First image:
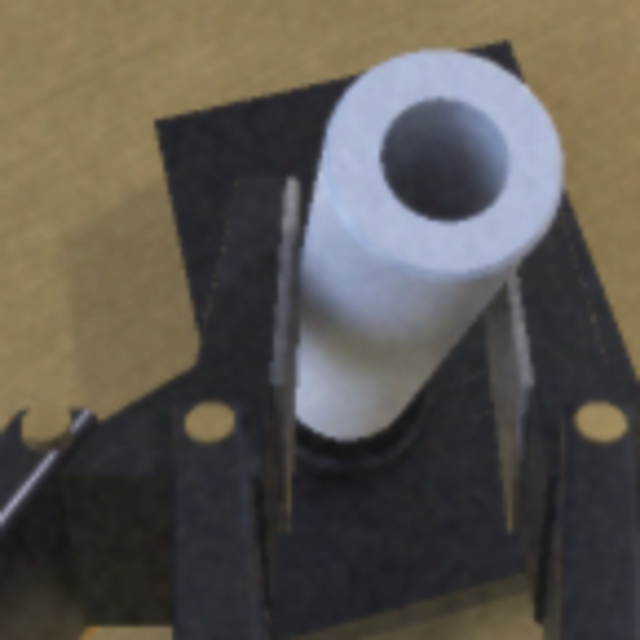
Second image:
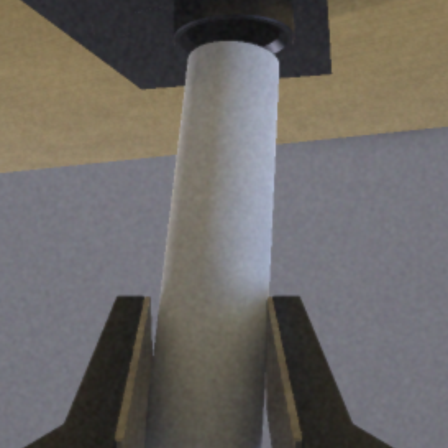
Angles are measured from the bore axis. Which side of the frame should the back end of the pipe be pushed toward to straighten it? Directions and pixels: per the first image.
Left

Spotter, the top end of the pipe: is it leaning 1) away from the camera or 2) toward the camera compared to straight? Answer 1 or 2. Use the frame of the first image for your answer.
2

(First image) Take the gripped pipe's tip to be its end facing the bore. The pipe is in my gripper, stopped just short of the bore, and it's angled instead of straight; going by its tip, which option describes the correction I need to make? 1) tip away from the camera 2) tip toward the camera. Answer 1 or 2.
2
